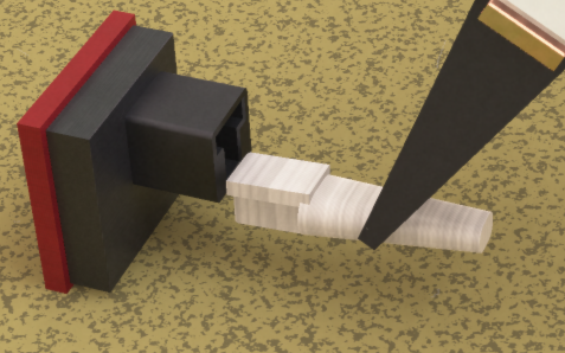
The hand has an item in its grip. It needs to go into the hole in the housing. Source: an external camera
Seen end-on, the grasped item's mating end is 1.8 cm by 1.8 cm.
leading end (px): (238, 191)
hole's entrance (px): (232, 145)
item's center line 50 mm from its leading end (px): (393, 216)
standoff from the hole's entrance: 3 mm
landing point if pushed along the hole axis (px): (230, 189)
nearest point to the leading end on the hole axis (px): (240, 147)
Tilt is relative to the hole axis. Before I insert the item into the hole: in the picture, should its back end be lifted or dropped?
Dropped
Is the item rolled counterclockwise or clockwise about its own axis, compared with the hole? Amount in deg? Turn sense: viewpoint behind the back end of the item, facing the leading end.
clockwise, 6.7 degrees
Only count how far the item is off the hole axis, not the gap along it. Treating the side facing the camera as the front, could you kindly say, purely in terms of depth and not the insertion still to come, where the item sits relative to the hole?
Behind it
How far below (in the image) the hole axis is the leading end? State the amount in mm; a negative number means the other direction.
13
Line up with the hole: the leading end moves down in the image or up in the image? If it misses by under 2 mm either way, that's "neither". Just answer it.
up
